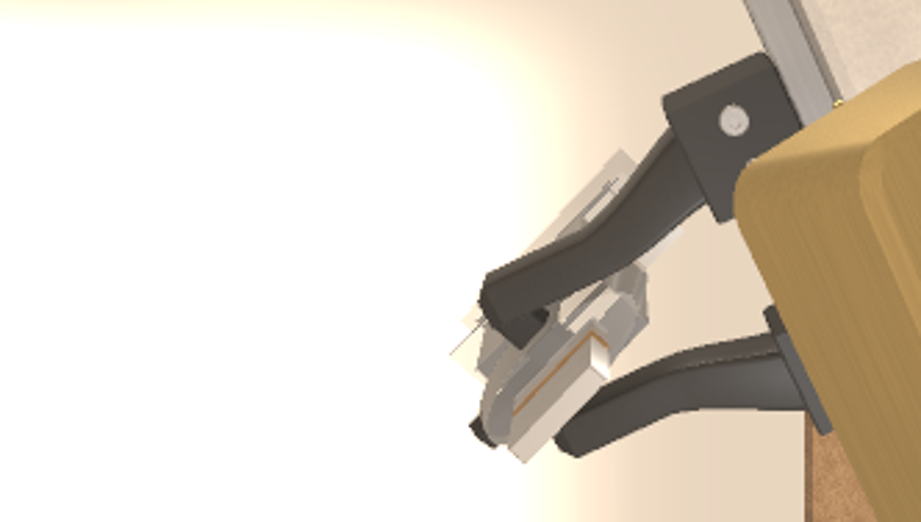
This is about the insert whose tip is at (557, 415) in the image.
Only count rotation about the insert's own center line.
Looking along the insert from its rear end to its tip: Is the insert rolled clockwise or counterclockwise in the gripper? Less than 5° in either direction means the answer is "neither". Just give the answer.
Clockwise

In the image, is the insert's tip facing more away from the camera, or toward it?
Toward
